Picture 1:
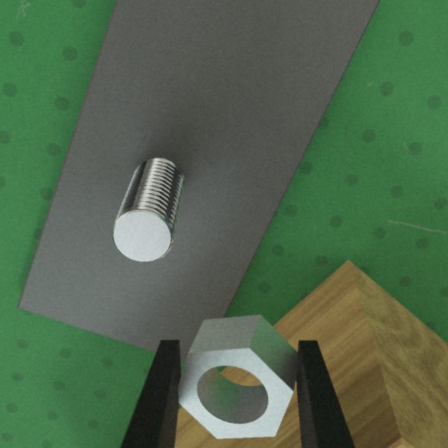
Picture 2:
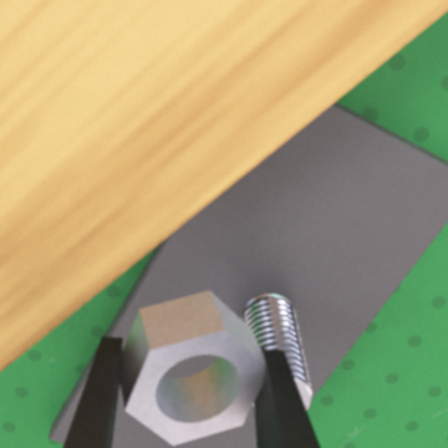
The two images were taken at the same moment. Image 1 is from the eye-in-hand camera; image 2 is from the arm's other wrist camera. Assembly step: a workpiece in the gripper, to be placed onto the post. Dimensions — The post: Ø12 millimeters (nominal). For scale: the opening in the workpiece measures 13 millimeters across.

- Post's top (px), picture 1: (142, 237)
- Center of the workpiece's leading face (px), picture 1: (244, 358)
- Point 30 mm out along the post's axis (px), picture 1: (113, 332)
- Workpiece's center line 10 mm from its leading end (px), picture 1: (232, 394)
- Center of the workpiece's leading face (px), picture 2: (184, 346)
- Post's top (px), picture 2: (281, 401)
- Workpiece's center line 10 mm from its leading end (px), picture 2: (198, 388)
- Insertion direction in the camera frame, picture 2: [-0.02, -0.43, 0.90]
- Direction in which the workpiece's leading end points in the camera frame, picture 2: [-0.23, -0.44, 0.87]
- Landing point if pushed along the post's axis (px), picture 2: (185, 304)
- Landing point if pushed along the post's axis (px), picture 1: (244, 322)
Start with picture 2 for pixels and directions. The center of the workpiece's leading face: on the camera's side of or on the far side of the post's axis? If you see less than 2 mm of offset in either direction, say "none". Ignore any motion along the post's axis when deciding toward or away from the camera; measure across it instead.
Camera's side
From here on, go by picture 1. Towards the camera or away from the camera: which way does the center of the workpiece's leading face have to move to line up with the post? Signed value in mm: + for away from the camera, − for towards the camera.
-17.1
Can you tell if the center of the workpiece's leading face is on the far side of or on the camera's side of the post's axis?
Far side
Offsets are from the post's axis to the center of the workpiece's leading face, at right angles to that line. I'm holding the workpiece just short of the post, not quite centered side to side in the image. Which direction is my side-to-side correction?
Leftward.
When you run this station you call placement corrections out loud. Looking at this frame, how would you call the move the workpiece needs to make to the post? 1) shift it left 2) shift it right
1
